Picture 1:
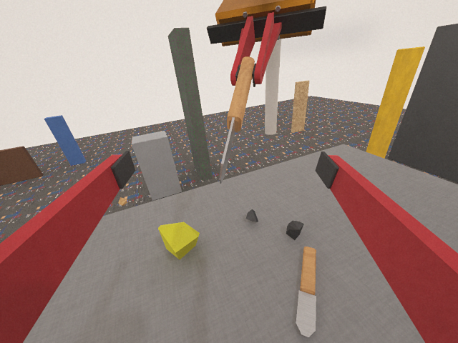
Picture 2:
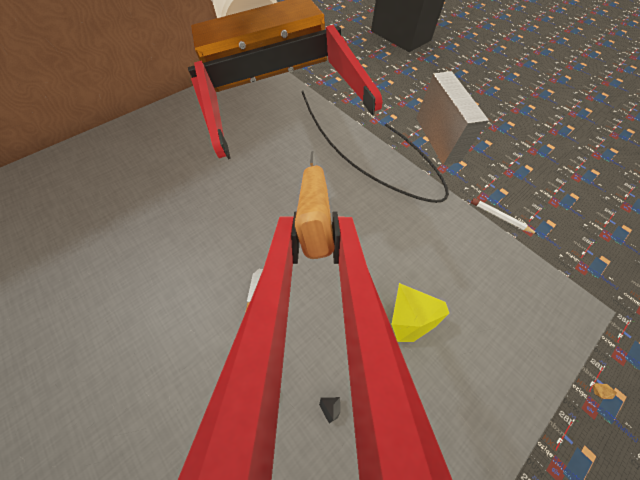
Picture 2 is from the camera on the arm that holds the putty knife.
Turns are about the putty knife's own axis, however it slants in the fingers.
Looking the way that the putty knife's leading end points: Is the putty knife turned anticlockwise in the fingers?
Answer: yes
